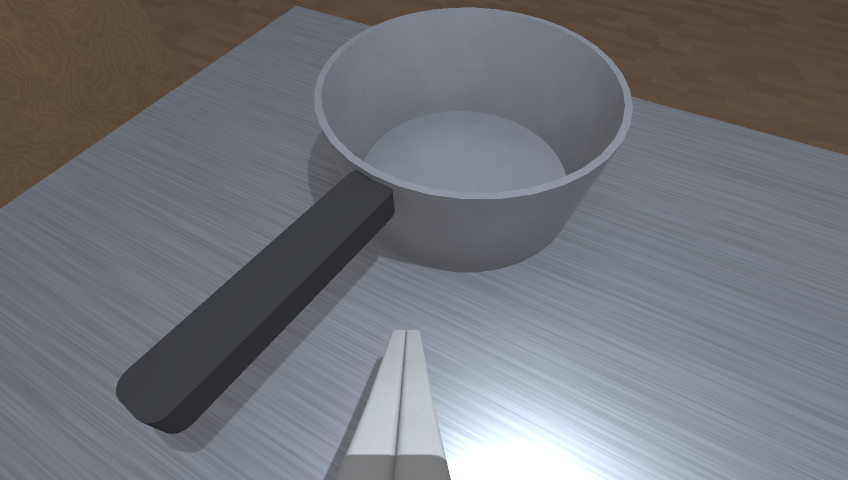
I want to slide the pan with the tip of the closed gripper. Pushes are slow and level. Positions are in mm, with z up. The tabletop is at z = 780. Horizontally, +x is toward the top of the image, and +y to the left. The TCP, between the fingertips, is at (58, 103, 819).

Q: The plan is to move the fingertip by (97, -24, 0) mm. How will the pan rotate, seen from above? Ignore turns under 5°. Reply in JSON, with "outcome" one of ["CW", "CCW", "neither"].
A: {"outcome": "neither"}

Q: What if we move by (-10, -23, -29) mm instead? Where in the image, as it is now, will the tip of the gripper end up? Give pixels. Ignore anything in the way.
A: (462, 384)

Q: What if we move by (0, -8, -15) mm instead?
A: (427, 350)

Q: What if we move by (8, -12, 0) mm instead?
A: (437, 315)
